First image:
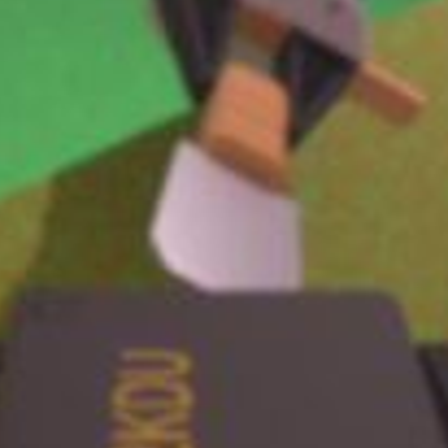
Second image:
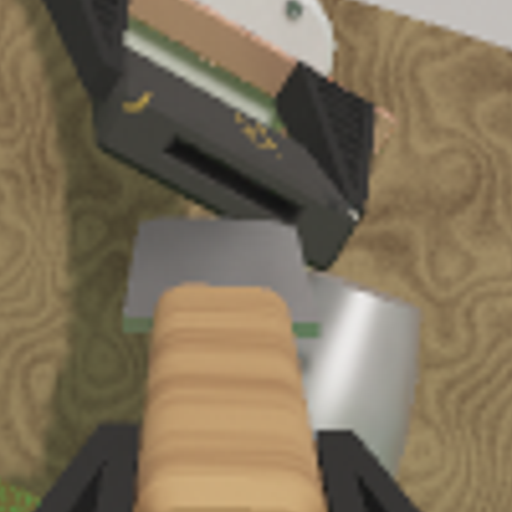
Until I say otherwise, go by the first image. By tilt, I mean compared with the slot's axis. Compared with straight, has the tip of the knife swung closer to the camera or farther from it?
closer
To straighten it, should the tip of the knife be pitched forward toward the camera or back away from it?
The tip should be pitched back away from the camera.
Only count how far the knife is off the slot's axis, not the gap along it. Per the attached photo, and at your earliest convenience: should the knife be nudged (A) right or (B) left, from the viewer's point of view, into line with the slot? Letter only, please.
B
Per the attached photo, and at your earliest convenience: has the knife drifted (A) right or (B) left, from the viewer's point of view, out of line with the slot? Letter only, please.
A
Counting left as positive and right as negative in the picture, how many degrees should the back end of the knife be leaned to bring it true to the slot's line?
4°
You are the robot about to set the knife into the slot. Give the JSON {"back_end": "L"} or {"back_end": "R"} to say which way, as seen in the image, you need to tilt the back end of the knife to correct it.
{"back_end": "L"}
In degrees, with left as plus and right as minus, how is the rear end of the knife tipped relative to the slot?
-4°
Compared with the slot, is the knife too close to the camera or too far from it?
Too far
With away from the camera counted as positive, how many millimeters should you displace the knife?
-4.6 mm
